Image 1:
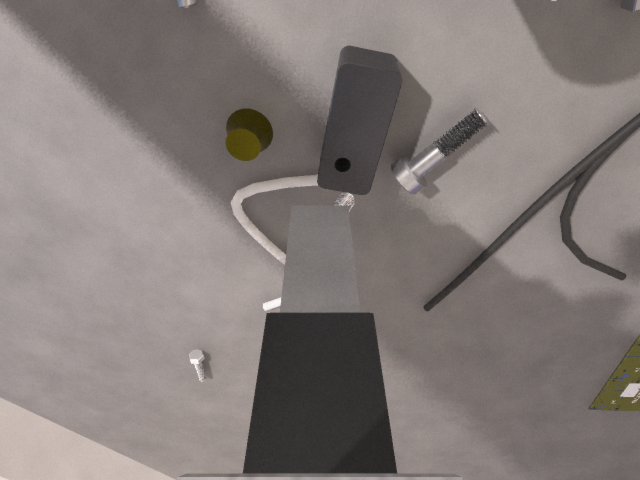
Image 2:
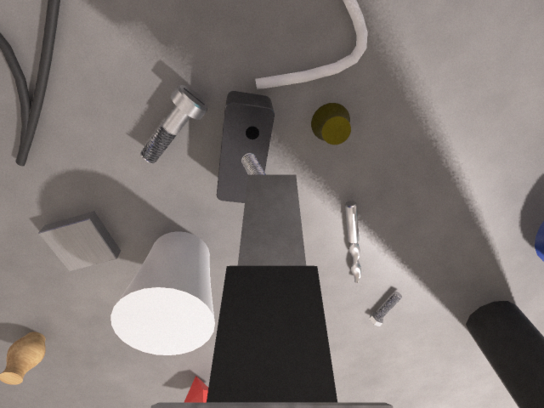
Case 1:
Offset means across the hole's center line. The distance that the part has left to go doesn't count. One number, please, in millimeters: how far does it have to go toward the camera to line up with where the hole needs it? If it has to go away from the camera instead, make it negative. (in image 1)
-2 mm

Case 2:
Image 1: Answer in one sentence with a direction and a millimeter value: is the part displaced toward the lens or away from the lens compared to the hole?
It is displaced 2 mm toward the lens.

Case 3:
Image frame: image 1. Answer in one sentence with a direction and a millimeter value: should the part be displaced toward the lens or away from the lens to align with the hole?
It should be displaced 2 mm away from the lens.

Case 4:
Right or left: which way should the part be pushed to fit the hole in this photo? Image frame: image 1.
It should be pushed to the left.

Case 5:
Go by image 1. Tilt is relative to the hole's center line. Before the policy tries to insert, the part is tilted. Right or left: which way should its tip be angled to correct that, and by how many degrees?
Left, 16 degrees

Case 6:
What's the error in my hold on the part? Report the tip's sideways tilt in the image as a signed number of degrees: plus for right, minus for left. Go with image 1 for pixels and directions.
16°
